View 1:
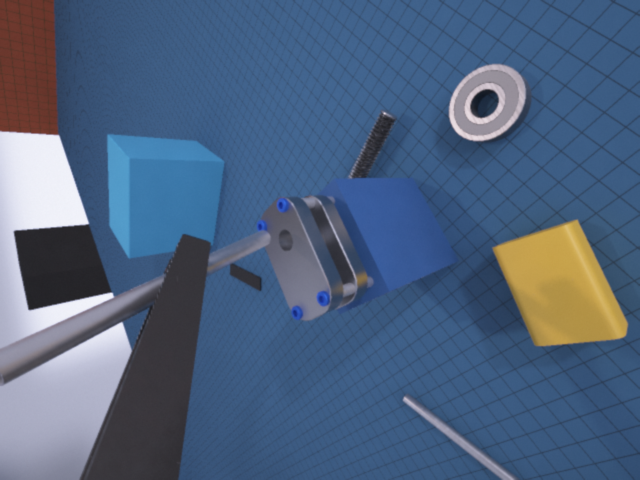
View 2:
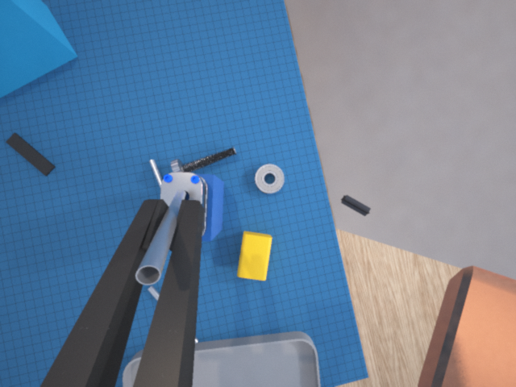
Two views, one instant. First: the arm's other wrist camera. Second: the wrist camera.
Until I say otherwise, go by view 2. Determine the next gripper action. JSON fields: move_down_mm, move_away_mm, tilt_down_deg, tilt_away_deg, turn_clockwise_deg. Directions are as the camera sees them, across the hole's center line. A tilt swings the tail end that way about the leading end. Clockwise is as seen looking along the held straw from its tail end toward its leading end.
{"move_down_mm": 2.2, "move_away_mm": 2.3, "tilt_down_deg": -16, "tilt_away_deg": 14, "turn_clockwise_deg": 0}
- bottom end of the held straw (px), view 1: (264, 237)
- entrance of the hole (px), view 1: (285, 240)
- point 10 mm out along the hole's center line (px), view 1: (267, 243)
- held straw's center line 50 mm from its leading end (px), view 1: (164, 286)
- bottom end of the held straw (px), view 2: (180, 193)
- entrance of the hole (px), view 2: (182, 196)
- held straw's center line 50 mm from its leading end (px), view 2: (169, 222)
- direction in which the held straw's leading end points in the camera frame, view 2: [-0.26, -0.26, 0.93]
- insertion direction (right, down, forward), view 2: [-0.05, 0.04, 1.00]
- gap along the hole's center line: 12.0 mm
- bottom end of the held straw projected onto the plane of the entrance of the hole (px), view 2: (186, 194)
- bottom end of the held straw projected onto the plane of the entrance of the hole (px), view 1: (286, 234)

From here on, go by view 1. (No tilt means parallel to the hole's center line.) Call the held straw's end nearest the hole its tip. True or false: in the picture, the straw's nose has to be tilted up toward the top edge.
False
